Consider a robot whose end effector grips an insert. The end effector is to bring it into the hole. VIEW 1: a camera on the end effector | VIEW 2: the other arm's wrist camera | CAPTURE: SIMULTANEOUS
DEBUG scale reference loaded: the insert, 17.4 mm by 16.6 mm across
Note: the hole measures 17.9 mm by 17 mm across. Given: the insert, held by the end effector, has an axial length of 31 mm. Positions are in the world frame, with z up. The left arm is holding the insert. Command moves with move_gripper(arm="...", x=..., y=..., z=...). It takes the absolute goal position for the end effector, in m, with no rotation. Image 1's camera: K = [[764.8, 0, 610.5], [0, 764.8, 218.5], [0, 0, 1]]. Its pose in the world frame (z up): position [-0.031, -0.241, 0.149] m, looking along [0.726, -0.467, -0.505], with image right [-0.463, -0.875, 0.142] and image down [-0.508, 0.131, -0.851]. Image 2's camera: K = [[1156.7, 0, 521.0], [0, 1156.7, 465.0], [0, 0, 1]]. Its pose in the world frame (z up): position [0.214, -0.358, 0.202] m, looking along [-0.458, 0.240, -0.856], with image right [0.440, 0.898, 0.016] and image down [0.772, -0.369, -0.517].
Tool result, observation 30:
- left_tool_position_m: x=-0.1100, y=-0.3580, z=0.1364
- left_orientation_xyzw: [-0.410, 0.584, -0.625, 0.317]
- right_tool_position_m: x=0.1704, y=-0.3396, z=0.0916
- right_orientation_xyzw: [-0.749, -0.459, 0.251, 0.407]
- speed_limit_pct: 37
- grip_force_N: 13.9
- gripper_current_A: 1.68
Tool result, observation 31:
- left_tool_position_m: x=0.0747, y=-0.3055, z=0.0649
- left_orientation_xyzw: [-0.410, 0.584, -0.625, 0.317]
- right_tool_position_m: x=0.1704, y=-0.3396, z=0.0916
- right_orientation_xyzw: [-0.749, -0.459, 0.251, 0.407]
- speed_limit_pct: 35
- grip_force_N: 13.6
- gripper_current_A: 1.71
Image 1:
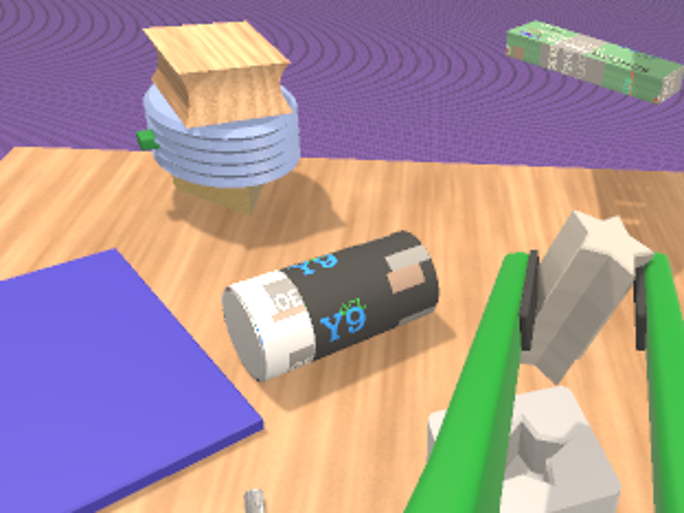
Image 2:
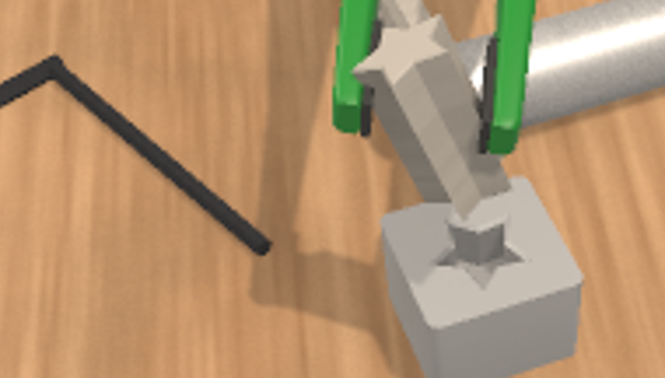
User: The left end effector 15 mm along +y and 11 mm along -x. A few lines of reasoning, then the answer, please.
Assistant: Now at x=0.0747, y=-0.3055, z=0.0649
Move by x=-0.0110, y=0.0150, z=0.0000
x: 0.0747 - 0.0110 = 0.0637
y: -0.3055 + 0.0150 = -0.2905
z: 0.0649 + 0.0000 = 0.0649
=> move_gripper(arm="left", x=0.0637, y=-0.2905, z=0.0649)

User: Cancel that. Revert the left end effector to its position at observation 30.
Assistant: move_gripper(arm="left", x=-0.1100, y=-0.3580, z=0.1364)

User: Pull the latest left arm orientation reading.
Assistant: [-0.410, 0.584, -0.625, 0.317]
